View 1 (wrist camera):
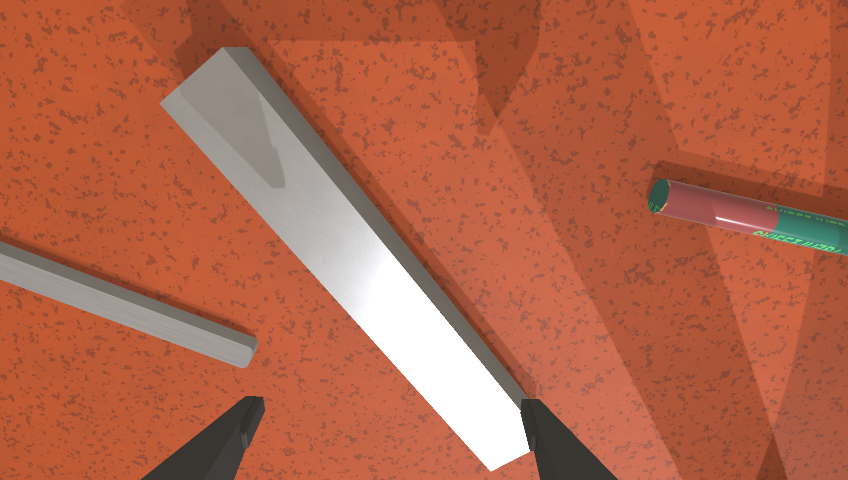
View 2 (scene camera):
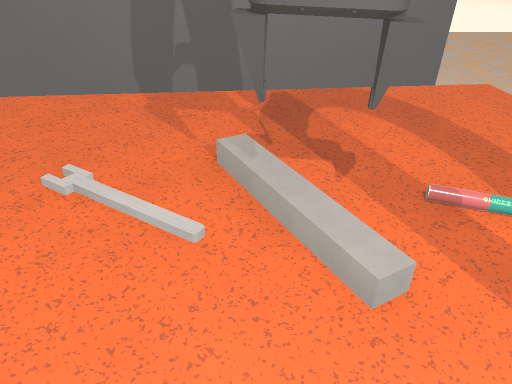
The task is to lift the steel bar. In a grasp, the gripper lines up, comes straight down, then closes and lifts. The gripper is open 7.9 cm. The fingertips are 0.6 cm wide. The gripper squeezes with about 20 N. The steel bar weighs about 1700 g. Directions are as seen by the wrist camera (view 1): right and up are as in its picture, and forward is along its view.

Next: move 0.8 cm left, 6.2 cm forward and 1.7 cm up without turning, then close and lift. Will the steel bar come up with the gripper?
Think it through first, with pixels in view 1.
Open fingertips: (293, 316) and (472, 317)
Their height above the table: 3.7 cm
Way in: clear.
Between the pads: nothing. They close 1.0 cm short of it.
Answer: No.
